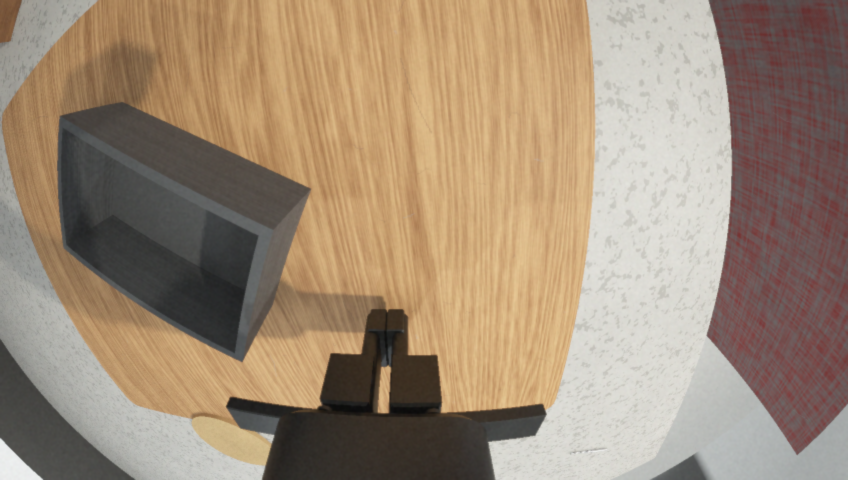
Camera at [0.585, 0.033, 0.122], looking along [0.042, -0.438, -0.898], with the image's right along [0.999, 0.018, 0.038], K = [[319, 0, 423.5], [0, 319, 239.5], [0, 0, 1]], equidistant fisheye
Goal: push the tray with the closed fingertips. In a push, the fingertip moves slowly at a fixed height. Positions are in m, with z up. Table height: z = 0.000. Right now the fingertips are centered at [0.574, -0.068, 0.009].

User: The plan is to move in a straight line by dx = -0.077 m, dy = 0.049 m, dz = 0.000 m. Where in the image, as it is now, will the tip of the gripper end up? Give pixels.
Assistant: [214, 233]

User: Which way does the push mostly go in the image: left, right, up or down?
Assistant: left

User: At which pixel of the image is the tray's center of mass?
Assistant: [167, 216]

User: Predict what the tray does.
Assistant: It slides along with almost no turn.
